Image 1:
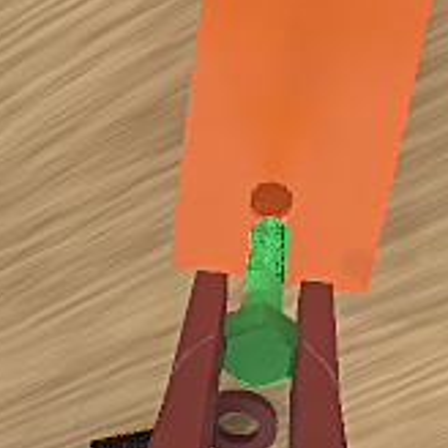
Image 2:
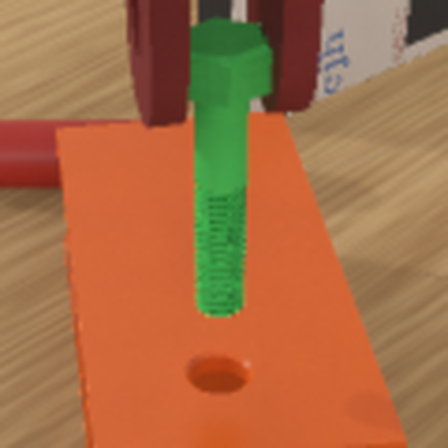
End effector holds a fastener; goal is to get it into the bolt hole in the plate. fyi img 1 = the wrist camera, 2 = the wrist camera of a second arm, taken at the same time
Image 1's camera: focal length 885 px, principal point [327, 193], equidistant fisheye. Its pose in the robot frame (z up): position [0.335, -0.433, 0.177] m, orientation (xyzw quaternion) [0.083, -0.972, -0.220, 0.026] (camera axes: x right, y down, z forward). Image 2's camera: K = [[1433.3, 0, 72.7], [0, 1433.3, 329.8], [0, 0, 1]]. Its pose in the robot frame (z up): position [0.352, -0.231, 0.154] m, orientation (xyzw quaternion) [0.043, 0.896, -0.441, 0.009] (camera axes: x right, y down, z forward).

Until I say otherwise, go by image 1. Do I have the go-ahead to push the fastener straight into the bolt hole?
Yes. It's lined up and straight, so push it straight in.
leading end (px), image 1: [269, 231]
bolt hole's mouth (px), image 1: [271, 202]
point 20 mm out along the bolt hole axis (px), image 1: [266, 261]
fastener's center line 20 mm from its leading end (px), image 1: [262, 298]
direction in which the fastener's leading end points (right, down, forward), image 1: [-0.01, -0.43, 0.90]
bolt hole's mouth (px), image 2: [218, 371]
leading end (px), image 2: [219, 303]
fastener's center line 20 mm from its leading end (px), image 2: [221, 157]
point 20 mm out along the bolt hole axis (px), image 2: [220, 236]
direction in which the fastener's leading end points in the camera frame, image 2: [0.05, 0.79, 0.61]
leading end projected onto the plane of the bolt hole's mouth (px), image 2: [218, 371]
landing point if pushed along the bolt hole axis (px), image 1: [271, 202]
